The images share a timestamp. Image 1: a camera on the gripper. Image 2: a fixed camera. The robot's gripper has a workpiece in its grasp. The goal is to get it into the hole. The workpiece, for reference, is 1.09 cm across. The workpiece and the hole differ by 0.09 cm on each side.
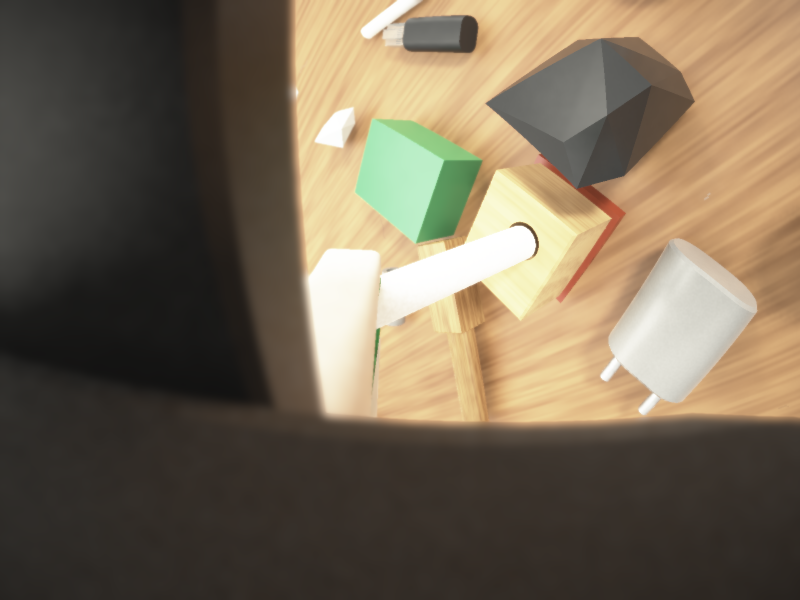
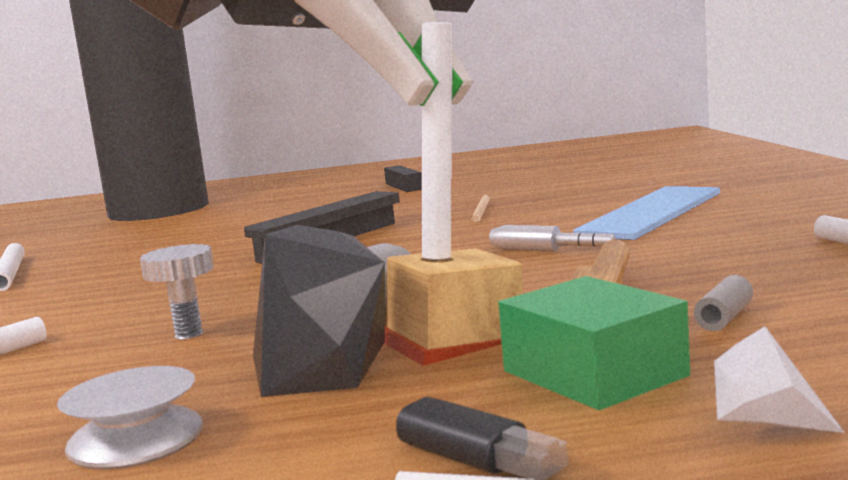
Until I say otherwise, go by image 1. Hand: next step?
It's lined up and straight, so guide it straight in.
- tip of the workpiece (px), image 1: (521, 242)
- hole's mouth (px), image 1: (522, 241)
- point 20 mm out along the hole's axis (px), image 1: (482, 257)
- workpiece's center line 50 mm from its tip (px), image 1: (396, 294)
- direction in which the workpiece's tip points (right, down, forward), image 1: [0.77, -0.33, 0.54]
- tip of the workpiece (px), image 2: (436, 256)
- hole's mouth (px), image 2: (436, 259)
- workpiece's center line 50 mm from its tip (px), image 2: (436, 121)
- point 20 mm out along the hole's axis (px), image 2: (437, 206)
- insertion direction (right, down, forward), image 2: [0.00, 0.98, 0.17]
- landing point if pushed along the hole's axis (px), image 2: (436, 259)
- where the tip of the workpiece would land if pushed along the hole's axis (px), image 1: (523, 241)
